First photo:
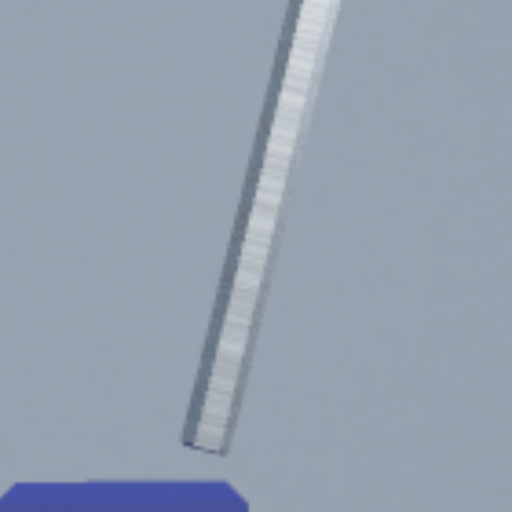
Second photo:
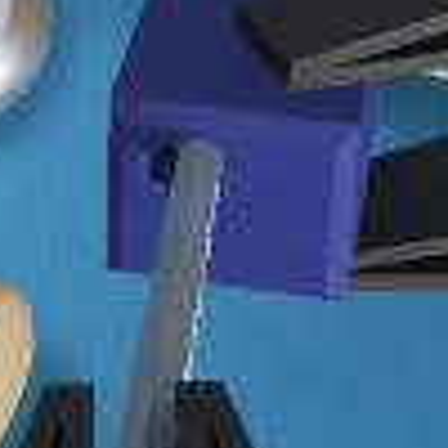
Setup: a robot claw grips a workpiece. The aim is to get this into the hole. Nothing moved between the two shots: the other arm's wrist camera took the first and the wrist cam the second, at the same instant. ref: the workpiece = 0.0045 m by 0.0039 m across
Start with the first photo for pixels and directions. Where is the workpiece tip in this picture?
(204, 449)
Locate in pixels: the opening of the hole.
(163, 481)
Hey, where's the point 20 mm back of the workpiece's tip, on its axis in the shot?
(257, 233)
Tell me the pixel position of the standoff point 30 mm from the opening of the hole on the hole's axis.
(159, 158)
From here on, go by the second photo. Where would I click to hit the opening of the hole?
(166, 169)
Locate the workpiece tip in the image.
(200, 158)
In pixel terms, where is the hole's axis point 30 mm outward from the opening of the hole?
(105, 363)
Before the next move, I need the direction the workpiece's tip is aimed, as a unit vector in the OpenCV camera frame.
[0.10, -0.21, 0.97]
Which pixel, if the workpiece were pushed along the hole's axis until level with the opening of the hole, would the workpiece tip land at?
(205, 142)
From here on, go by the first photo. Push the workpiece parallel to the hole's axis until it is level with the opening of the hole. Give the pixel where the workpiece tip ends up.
(204, 481)
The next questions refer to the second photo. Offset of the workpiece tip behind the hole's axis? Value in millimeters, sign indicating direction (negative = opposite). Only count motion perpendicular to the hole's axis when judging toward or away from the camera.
-4.3
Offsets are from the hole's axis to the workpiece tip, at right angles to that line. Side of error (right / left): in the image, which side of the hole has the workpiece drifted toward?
Right
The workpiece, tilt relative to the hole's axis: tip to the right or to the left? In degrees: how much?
left, 2 deg
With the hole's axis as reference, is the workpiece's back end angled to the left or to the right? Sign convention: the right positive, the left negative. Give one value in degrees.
+2
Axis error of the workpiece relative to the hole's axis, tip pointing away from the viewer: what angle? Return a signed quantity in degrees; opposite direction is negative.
+15
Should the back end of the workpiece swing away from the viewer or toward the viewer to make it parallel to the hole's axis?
away
